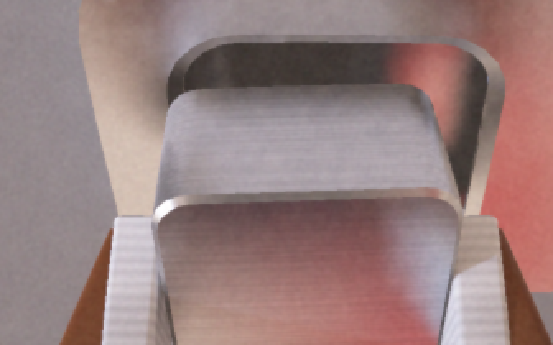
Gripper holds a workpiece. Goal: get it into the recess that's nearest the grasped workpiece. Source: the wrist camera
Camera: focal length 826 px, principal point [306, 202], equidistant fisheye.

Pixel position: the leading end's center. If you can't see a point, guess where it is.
[301, 187]
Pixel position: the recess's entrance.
[334, 164]
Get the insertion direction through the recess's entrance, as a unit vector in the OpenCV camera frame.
[0.00, -0.73, 0.68]
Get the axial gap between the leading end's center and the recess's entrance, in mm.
4 mm
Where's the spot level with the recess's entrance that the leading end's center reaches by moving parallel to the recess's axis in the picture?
[301, 168]
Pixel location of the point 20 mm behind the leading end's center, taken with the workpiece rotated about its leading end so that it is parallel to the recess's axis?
[300, 305]
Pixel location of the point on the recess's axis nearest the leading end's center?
[335, 182]
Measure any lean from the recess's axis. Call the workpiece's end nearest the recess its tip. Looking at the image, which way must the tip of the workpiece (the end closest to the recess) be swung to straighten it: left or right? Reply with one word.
right
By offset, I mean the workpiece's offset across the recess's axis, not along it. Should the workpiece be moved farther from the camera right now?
No
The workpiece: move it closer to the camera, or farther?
Closer
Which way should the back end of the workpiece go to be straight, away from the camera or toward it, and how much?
Away from the camera, 5.7 degrees.
